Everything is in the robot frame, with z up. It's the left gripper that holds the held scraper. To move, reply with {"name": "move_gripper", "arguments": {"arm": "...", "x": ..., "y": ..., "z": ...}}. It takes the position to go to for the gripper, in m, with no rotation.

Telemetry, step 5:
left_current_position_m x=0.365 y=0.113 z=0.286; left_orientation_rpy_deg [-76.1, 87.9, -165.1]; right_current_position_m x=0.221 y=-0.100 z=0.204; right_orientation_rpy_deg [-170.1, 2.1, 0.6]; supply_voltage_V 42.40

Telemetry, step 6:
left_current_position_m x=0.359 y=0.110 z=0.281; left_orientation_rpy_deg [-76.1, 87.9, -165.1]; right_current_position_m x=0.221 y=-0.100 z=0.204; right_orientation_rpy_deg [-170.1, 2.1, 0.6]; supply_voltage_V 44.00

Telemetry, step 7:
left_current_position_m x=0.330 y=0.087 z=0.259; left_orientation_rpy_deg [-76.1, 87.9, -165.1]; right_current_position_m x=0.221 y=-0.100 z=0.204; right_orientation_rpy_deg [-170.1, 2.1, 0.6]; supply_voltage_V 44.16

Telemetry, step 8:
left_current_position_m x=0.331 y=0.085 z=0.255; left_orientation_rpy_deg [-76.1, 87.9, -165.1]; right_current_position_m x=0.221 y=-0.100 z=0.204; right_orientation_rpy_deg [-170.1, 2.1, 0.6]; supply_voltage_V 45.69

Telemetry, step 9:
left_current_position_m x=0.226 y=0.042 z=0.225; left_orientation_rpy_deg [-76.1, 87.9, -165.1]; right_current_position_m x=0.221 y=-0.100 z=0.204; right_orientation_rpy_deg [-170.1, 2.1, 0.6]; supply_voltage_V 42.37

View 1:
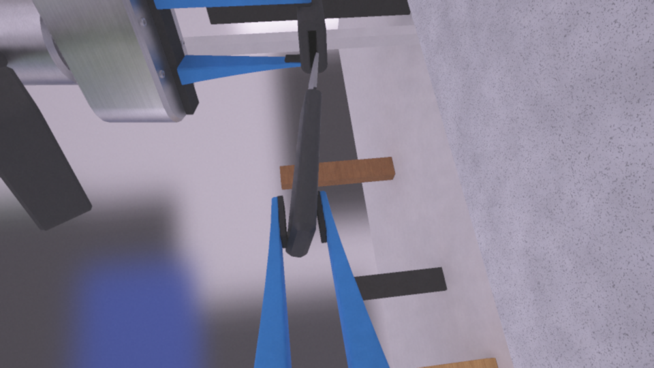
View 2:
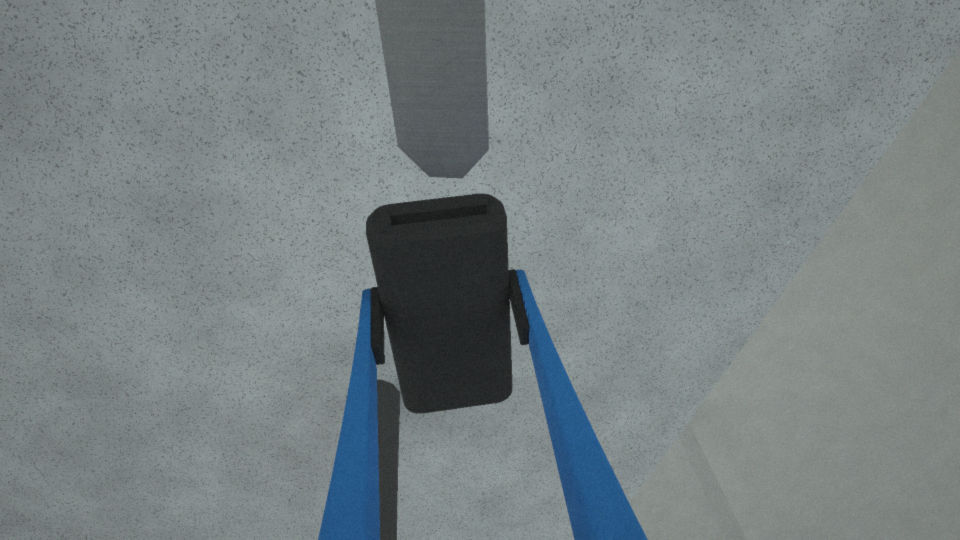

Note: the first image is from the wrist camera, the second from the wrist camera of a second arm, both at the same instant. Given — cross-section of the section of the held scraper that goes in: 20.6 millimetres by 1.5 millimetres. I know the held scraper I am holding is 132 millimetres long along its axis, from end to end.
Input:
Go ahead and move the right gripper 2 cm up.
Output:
{"name": "move_gripper", "arguments": {"arm": "right", "x": 0.221, "y": -0.100, "z": 0.224}}
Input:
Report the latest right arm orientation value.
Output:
[-170.1, 2.1, 0.6]
